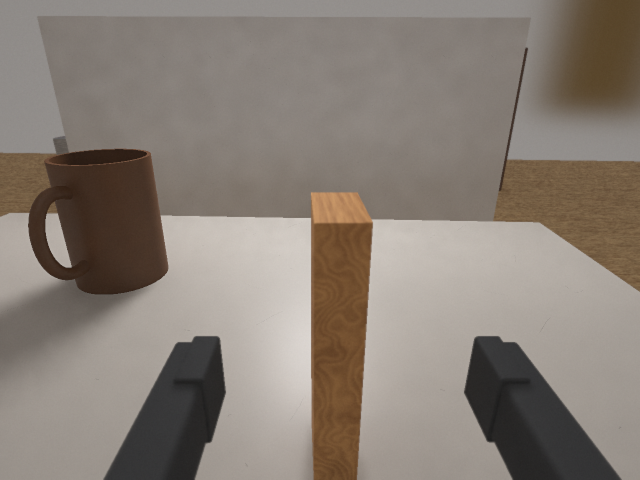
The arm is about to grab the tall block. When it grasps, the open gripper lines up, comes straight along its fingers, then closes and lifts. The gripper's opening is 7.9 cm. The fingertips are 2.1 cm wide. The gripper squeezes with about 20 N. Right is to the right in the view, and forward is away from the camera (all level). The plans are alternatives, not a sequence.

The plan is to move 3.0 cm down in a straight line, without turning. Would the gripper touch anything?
No

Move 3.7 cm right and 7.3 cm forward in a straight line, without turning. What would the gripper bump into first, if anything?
The tall block

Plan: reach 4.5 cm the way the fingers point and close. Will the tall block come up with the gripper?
Yes

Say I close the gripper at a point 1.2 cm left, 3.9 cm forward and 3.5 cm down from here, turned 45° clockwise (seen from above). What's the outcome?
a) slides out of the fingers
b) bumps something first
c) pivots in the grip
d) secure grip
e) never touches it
a

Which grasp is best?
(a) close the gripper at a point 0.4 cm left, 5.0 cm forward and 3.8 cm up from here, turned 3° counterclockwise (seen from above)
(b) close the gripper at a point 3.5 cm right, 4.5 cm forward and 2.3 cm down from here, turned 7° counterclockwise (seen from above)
(a)

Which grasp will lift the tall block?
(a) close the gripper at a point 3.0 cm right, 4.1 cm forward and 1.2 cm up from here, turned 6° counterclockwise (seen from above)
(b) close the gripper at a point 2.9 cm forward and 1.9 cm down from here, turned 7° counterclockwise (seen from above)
(b)
